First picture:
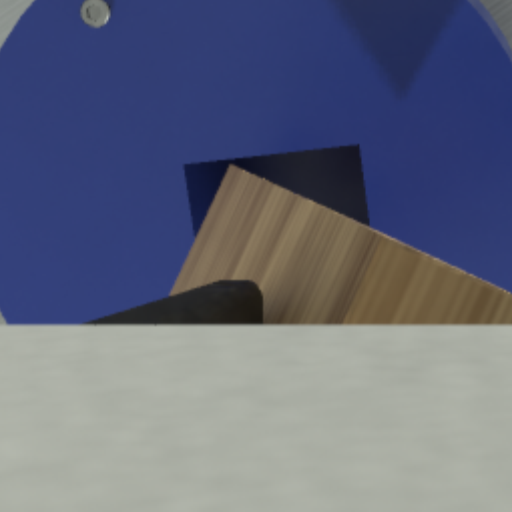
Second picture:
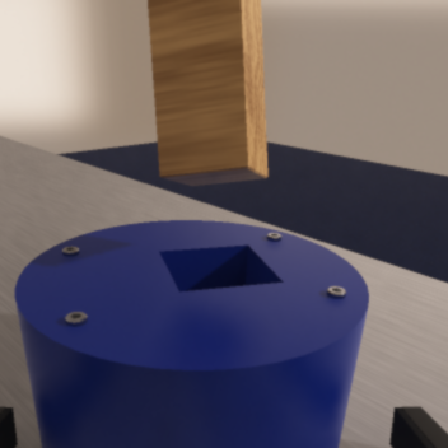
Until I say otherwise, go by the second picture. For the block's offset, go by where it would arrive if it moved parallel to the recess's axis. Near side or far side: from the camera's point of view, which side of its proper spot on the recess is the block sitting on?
Far side
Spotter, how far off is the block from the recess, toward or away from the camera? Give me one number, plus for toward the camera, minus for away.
-0.7 mm
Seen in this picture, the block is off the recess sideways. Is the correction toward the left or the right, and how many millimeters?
Toward the right, 1.0 mm
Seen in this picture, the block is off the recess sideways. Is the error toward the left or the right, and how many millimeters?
Toward the left, 1.0 mm
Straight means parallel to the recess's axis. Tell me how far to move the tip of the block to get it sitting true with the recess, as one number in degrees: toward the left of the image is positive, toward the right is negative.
5°
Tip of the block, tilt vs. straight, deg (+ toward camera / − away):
21°
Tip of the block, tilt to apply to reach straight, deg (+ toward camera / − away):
-21°
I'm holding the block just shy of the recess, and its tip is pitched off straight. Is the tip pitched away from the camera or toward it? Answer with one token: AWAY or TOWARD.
TOWARD
